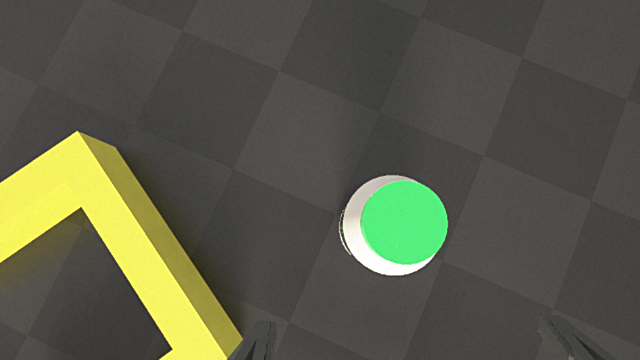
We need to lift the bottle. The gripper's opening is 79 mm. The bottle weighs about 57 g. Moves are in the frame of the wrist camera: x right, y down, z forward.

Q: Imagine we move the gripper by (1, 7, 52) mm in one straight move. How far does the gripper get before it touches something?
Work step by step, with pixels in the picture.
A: Path of the gripper's tip: (407, 325) to (383, 299)
Height above the table: 87 mm to 35 mm
Nothing is in the way.
Answer: All the way
